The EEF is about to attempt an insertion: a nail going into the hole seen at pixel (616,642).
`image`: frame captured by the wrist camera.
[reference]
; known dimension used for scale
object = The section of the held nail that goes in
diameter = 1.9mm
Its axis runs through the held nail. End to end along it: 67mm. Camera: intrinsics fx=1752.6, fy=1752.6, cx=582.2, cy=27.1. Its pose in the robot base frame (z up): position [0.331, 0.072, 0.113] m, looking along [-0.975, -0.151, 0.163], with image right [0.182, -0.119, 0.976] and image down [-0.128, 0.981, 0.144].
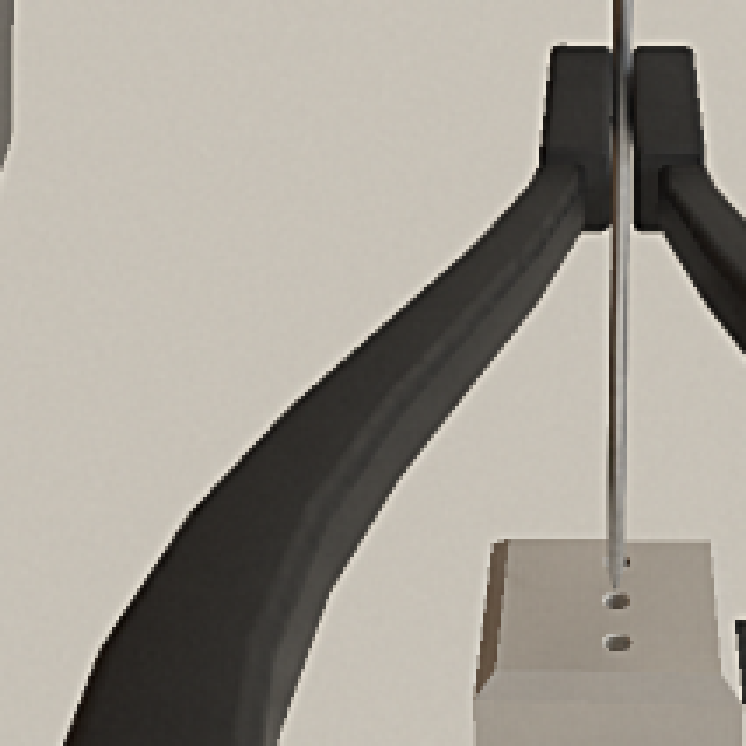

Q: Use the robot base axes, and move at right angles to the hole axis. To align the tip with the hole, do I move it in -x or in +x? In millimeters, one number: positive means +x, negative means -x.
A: 4.4
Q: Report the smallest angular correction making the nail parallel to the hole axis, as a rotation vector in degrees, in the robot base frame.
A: [0, 0, -2]
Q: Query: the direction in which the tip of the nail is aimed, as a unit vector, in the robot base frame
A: [-0.44, 0.88, 0.18]
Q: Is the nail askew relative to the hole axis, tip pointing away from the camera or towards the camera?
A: away
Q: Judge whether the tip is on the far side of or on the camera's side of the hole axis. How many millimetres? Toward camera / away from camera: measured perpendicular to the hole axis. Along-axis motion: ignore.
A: far side, 4.9 mm
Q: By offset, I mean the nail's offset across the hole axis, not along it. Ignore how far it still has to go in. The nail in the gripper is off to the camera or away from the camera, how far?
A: Away from the camera, 4.9 mm.
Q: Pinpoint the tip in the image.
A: (615, 590)
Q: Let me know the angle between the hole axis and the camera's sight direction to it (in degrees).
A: 54 degrees
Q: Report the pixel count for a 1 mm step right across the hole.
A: 9.8
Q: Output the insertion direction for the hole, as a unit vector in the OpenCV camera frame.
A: [-0.01, 0.96, 0.29]
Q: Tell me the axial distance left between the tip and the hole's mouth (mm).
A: 2.7 mm
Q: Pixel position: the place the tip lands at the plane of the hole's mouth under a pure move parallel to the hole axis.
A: (615, 612)
